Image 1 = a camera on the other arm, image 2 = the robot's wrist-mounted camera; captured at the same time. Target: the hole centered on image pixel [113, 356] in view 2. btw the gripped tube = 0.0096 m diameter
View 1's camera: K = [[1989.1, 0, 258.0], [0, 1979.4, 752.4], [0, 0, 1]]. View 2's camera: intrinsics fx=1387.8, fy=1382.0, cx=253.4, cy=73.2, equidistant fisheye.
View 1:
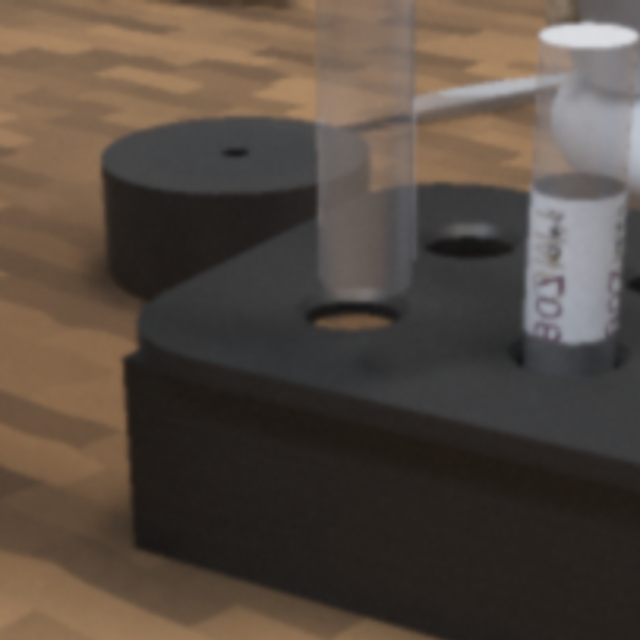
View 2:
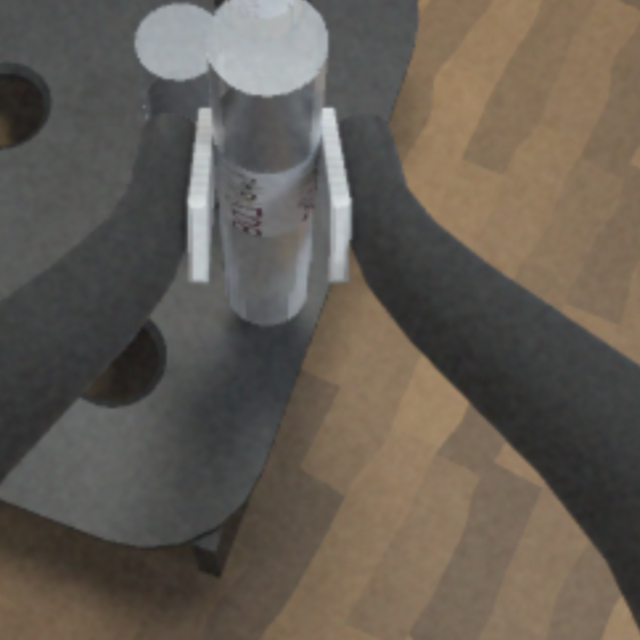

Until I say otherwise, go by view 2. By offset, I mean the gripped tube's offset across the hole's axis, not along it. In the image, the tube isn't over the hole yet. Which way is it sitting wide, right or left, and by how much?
Right, 19.3 mm
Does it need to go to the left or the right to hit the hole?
left
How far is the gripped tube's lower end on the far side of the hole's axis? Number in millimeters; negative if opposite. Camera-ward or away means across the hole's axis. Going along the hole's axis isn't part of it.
2.5
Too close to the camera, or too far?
Too far.
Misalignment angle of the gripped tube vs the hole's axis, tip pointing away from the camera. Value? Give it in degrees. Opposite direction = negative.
1
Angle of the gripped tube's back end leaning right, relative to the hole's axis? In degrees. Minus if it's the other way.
0
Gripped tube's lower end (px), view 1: x=366, y=285
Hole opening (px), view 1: x=353, y=307
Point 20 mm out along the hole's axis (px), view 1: x=353, y=130
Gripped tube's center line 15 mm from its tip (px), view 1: x=365, y=138
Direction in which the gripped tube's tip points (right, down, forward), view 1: [0.04, 0.84, 0.53]
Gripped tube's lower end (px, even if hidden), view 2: x=266, y=289
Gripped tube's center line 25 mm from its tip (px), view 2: x=266, y=209
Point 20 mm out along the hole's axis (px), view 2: x=95, y=303
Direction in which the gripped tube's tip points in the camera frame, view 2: [0.01, 0.47, 0.89]
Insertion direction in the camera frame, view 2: [0.00, 0.48, 0.88]
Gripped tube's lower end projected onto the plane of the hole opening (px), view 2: x=266, y=315
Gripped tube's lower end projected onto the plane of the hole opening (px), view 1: x=366, y=372
